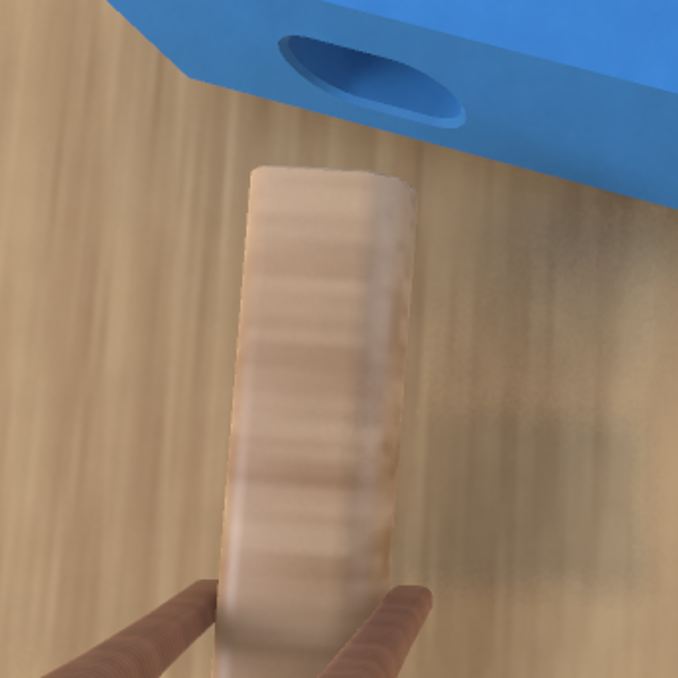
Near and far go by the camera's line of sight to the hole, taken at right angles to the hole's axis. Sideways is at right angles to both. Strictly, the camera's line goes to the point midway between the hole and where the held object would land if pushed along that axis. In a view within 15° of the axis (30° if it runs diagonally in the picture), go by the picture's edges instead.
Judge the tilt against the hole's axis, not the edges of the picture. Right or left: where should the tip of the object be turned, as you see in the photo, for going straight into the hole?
right

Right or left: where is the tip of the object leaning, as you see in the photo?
left
